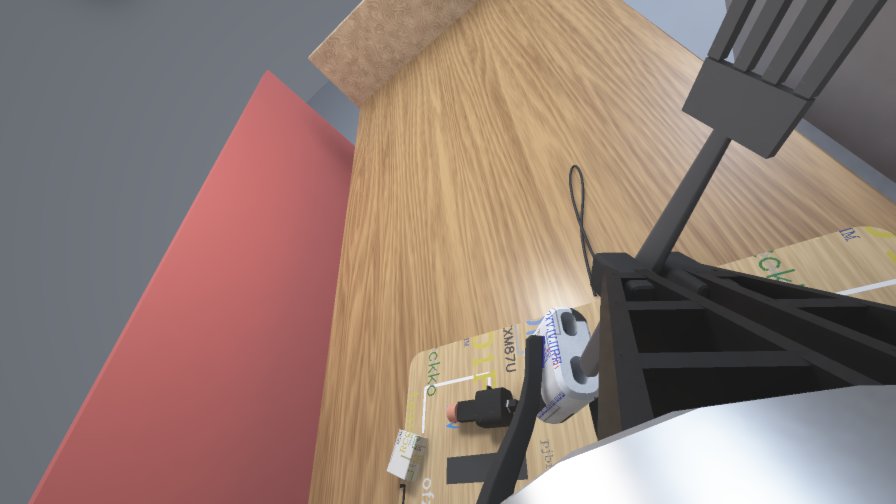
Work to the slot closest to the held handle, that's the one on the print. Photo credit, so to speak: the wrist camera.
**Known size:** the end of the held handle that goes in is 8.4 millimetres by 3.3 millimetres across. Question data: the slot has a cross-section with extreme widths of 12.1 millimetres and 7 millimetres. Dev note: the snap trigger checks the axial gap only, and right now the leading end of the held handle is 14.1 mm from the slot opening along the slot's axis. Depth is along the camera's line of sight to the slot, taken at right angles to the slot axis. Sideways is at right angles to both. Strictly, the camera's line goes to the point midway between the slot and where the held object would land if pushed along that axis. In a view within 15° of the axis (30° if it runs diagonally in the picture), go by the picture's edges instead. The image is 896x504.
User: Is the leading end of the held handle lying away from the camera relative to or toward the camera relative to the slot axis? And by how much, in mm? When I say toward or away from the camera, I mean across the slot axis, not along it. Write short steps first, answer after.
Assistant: Leading end at (585, 371), slot at (579, 370)
Gap along the axis ≈ 14.1 mm
Pushed straight in, it lands at (572, 383)
Its miss has a component of 14.7 px toward the camera
Scale that way ≈ 2.1 px/mm
Offset = 14.7 / 2.1 = 7.0 mm
Answer: toward, 7.0 mm
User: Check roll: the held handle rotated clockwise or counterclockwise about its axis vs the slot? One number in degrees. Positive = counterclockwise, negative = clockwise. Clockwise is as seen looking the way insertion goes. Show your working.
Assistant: Across its leading end, its midline runs from (581, 365) to (589, 377)
Matched to the slot, that would run from (583, 364) to (587, 377)
So it's rolled about 22° counterclockwise
Answer: +22
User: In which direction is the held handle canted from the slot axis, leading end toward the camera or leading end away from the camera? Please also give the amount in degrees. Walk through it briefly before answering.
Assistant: If it were straight, the held handle would be seen about 32° from end-on
It's seen about 31° from end-on
Its rear end leans 32 - 31 = 1° toward the camera, so its leading end points away from the camera
Answer: away, 1°
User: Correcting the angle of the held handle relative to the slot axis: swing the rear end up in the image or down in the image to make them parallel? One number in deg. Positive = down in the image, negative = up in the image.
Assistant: +8
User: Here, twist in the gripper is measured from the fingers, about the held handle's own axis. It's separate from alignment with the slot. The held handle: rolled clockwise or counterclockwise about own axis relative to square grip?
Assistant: counterclockwise
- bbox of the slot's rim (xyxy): [570, 356, 589, 384]
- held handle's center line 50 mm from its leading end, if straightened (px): (656, 304)
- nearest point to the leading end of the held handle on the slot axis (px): (593, 356)
